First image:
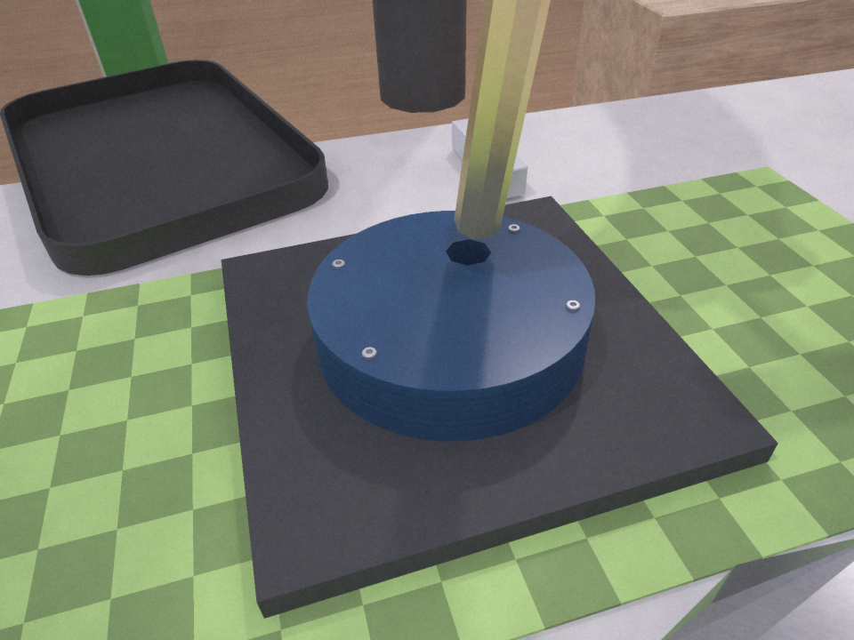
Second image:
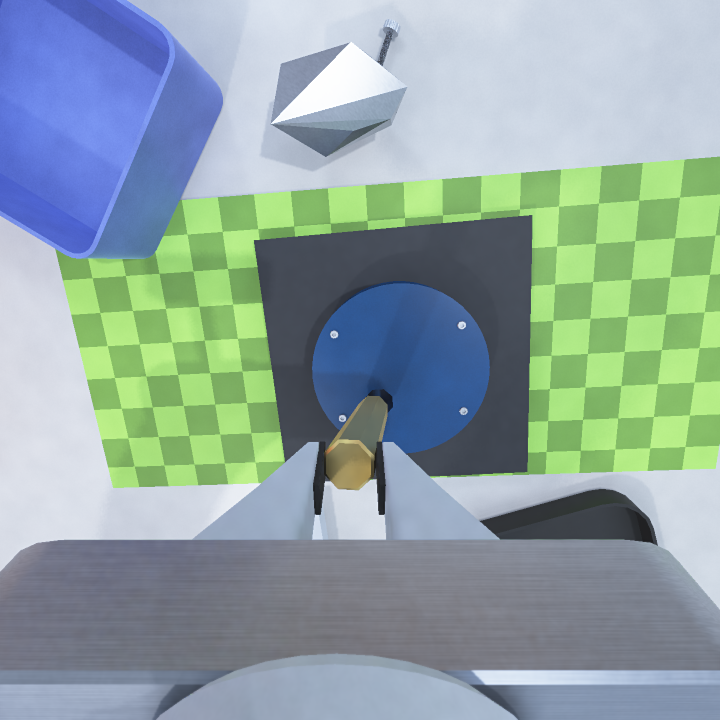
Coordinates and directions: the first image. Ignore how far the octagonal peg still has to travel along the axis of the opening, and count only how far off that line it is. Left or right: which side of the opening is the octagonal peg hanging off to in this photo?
right
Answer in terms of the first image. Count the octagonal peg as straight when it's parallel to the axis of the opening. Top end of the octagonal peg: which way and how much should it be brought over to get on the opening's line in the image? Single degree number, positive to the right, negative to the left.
-6.5°
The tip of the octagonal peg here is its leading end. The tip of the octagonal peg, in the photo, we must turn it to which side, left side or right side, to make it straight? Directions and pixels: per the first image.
right
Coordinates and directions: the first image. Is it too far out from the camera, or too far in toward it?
Too far out from the camera, 1 mm.
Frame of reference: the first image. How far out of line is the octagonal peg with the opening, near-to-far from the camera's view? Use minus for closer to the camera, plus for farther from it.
+1 mm
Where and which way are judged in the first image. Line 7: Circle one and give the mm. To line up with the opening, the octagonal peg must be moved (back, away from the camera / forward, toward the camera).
Forward, toward the camera, 1 mm
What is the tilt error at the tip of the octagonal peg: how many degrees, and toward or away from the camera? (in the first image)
9.7° away from the camera
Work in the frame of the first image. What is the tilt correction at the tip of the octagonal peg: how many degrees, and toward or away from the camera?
9.7° toward the camera
